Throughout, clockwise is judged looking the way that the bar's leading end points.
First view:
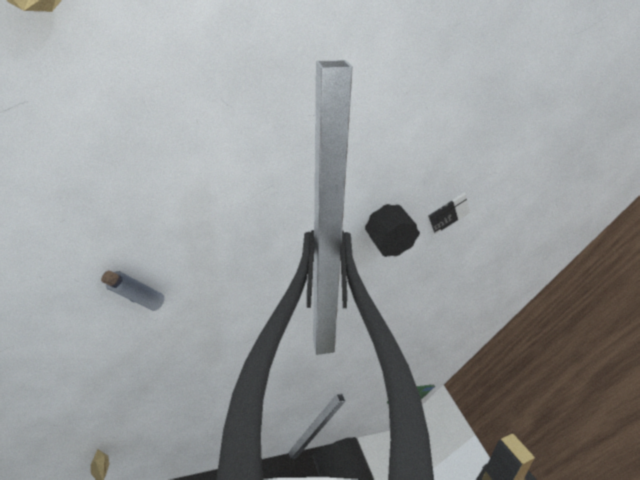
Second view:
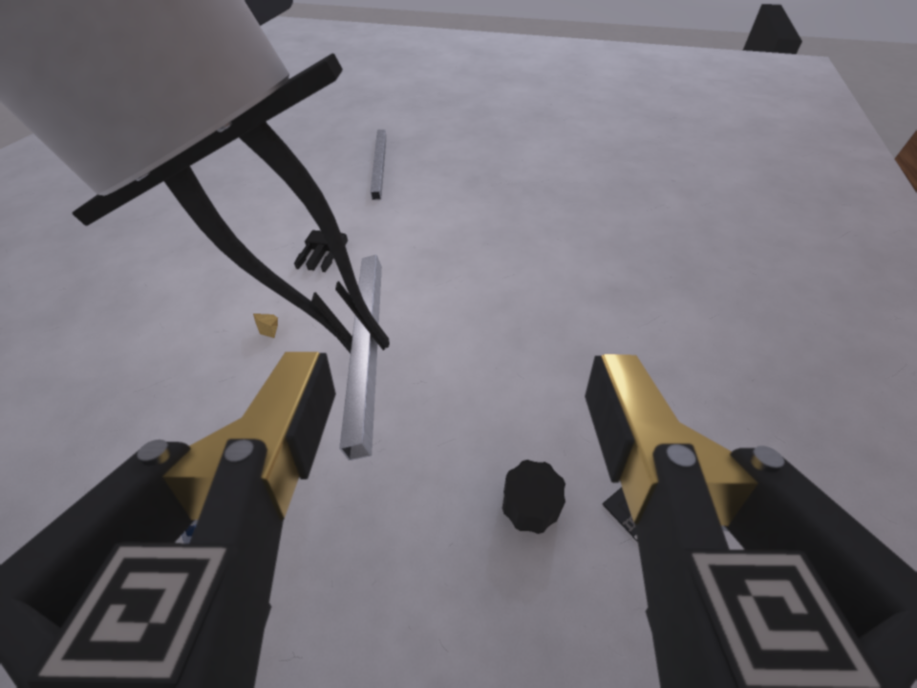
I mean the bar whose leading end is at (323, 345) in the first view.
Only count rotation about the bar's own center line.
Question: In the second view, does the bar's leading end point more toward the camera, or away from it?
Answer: Toward
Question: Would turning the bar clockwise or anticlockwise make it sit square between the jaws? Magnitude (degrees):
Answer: 11° clockwise
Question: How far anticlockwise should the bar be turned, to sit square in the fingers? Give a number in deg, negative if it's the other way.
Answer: -11
